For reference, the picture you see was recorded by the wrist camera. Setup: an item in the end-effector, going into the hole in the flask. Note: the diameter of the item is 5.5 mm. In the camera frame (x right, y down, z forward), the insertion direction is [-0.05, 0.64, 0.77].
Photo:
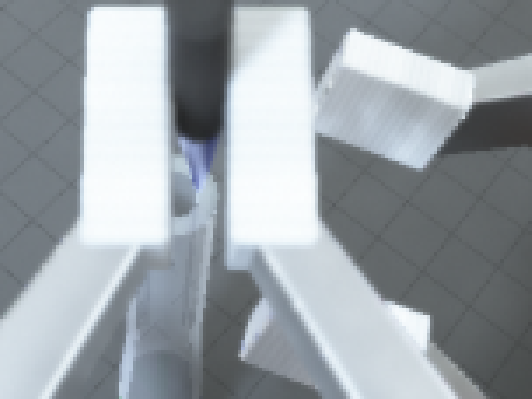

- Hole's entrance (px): (173, 194)
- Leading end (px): (199, 187)
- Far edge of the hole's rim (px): (176, 171)
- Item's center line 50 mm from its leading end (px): (199, 100)
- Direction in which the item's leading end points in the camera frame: [0.00, 0.36, 0.93]
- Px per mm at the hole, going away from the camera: 6.3
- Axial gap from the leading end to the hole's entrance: 2.5 mm
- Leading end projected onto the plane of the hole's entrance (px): (198, 196)
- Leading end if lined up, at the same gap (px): (174, 186)
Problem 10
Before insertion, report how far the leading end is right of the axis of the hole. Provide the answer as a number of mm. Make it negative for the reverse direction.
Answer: 3.5
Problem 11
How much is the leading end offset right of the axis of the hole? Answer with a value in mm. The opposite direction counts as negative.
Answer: 3.5
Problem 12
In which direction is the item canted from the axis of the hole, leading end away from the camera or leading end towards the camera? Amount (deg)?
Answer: Away, 19 deg
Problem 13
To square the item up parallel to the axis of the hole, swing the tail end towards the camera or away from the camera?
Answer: Away
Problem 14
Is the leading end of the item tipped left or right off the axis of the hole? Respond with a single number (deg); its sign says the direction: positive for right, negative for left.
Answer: 1
